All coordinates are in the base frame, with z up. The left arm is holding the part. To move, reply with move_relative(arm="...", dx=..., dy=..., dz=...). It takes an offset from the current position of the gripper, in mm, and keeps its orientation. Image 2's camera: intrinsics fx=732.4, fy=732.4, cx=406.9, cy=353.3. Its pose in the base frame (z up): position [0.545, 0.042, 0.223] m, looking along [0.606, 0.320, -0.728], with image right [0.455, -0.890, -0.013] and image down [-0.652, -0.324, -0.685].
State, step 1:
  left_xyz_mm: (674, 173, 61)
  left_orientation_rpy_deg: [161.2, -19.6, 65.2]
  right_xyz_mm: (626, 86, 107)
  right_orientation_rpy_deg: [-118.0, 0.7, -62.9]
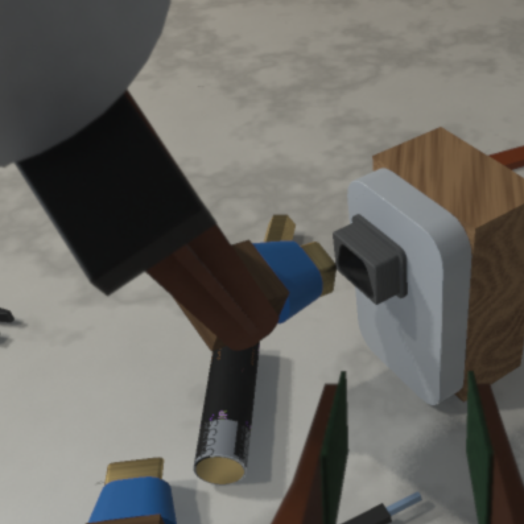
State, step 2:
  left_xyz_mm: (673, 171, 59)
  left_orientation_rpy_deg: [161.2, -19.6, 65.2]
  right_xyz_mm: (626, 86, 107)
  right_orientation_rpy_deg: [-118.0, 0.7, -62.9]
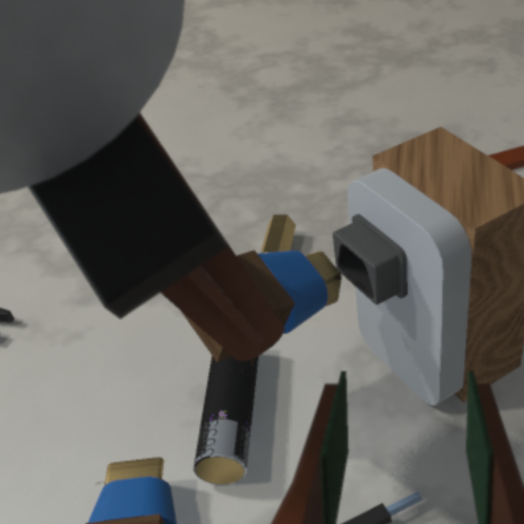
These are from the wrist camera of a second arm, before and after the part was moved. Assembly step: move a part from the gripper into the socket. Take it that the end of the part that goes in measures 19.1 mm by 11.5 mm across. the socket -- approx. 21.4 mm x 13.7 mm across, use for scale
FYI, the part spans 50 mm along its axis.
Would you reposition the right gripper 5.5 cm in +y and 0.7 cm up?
move_relative(arm="right", dx=0, dy=55, dz=7)
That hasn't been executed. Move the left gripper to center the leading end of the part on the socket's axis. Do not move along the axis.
move_relative(arm="left", dx=-3, dy=-5, dz=2)
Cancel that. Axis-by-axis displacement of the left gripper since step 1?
(-1, -2, -2)
